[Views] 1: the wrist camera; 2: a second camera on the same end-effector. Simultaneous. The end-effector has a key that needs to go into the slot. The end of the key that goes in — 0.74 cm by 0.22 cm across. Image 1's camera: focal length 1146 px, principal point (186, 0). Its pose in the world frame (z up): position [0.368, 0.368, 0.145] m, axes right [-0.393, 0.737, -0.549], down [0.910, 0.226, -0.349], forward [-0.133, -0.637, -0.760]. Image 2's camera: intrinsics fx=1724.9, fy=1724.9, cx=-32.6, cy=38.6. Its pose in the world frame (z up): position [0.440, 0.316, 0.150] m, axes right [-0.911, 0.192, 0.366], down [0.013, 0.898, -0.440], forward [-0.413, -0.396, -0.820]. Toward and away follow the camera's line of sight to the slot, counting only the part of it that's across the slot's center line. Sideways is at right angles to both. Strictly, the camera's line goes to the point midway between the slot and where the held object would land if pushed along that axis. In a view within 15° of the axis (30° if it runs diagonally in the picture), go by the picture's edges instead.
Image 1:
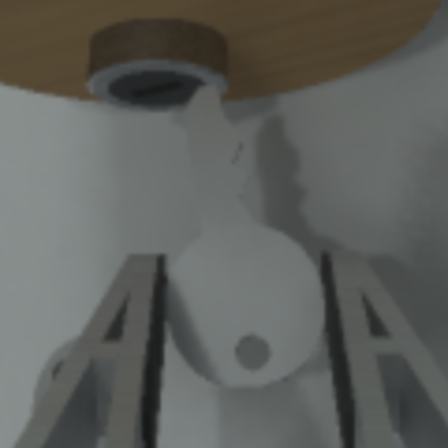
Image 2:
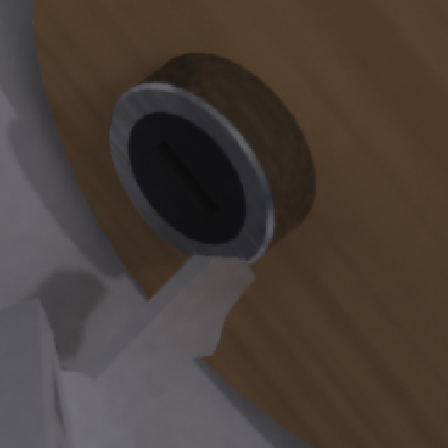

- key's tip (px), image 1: (208, 88)
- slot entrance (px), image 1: (158, 89)
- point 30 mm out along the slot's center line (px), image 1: (157, 319)
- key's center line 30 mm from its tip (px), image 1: (248, 327)
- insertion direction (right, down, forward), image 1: [-0.01, -0.91, 0.42]
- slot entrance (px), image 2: (185, 178)
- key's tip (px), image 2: (241, 267)
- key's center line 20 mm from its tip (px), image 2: (94, 422)
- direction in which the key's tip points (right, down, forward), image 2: [0.67, -0.56, 0.49]
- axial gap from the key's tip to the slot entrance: 2 mm
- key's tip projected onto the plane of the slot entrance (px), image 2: (257, 253)
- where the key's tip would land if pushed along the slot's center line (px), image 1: (207, 71)
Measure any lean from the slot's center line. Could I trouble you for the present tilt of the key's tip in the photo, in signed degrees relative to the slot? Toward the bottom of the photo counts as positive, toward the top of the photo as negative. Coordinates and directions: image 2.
-6.1°
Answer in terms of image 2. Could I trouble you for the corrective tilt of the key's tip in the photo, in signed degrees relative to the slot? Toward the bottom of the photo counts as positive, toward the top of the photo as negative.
+6.1°
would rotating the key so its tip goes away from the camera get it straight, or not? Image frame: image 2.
yes
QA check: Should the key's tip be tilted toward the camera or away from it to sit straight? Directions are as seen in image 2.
The tip should be tilted 5.5° away from the camera.
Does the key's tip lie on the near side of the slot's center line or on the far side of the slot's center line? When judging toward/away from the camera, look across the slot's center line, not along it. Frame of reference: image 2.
near side
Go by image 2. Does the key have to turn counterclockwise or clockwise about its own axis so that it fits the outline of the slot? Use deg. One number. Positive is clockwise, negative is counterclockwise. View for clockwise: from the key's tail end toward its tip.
-30.4
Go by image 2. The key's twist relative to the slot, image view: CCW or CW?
CW
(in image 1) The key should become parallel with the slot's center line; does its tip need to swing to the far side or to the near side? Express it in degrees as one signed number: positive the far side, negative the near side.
+1.0
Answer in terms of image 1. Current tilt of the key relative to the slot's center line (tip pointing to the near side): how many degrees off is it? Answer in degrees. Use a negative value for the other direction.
+1.0
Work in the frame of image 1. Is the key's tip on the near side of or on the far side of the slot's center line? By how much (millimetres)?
near side, 6 mm
